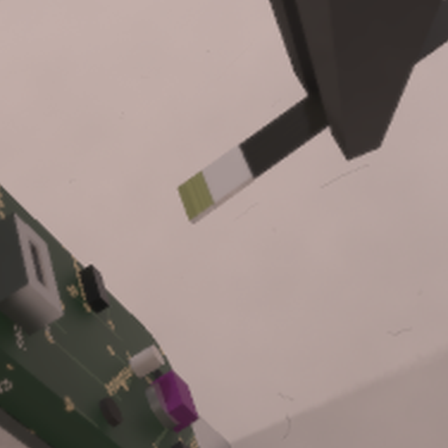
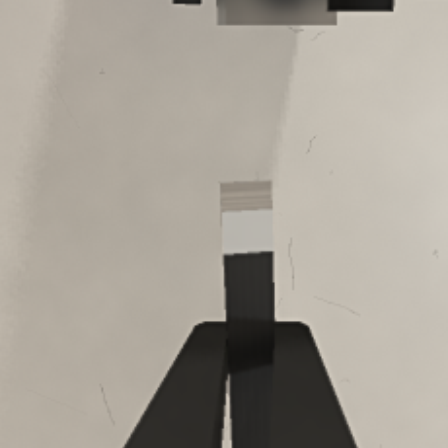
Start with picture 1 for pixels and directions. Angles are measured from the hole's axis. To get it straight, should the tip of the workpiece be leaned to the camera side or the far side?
Lean it 4° to the camera side.
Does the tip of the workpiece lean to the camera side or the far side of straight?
It leans to the far side, by 4°.
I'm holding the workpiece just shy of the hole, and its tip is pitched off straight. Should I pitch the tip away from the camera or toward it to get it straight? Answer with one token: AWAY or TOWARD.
TOWARD
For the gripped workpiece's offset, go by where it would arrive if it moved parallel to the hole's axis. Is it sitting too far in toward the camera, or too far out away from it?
Too far in toward the camera
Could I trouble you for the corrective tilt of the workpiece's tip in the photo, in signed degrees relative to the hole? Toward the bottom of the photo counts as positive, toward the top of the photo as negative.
-4°
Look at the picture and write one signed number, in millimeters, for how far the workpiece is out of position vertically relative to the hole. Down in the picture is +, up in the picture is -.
+3.7 mm
